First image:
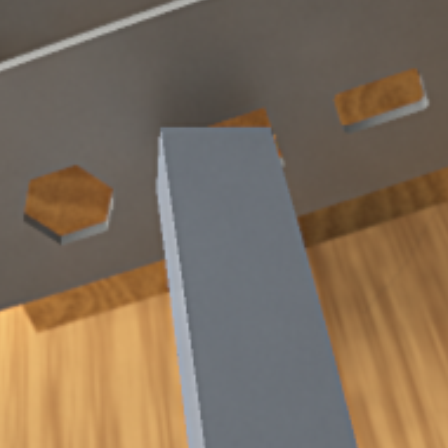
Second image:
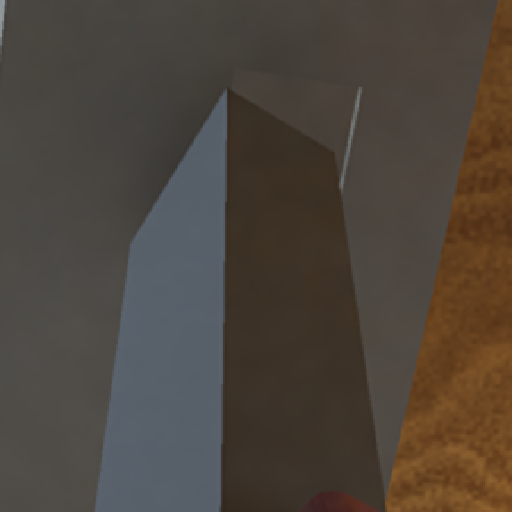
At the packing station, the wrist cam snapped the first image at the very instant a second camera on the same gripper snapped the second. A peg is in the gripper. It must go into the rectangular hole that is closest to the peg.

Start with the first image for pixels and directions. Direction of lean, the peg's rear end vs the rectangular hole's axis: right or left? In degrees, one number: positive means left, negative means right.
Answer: 0
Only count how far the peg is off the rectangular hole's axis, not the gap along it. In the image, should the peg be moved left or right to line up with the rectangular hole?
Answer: Right
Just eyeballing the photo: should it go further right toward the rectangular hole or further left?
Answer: It should go further right.
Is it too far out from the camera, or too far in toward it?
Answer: Too far in toward the camera, 3.8 mm.
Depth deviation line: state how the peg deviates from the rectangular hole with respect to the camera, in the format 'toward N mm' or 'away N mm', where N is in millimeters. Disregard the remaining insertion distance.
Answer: toward 3.8 mm
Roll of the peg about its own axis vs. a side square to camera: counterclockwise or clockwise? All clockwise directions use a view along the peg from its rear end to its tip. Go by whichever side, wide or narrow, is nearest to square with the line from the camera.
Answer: Clockwise
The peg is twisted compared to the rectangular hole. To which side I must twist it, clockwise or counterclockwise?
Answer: Counterclockwise
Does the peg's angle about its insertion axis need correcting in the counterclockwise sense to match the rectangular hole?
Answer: Yes.
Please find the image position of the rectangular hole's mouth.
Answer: (223, 154)
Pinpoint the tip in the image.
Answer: (212, 157)
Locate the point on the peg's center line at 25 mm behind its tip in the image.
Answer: (235, 272)
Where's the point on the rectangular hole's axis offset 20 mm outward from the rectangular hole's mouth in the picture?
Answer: (242, 239)
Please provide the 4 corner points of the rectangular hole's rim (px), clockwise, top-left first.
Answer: (160, 142), (264, 107), (285, 165), (184, 199)
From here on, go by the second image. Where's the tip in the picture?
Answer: (231, 196)
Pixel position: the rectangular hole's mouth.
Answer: (282, 168)
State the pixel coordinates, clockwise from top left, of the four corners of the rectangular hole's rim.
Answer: (234, 67), (361, 88), (327, 264), (205, 245)
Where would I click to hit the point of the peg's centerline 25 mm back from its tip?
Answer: (231, 315)
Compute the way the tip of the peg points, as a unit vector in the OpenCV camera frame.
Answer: [0.00, -0.47, 0.88]
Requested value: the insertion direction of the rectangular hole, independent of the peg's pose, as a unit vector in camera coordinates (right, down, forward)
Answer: [0.00, -0.47, 0.88]
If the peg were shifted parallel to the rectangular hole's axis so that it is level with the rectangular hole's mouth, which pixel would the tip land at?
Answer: (231, 173)
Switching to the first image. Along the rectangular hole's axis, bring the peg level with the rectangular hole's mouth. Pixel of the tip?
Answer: (208, 134)
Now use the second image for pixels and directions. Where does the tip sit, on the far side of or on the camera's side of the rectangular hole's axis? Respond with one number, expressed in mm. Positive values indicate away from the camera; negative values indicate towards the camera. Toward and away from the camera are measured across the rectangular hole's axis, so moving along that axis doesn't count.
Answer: +0.2
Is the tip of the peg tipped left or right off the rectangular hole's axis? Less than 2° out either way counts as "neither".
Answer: neither
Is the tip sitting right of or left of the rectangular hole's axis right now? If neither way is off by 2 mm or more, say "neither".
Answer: Left
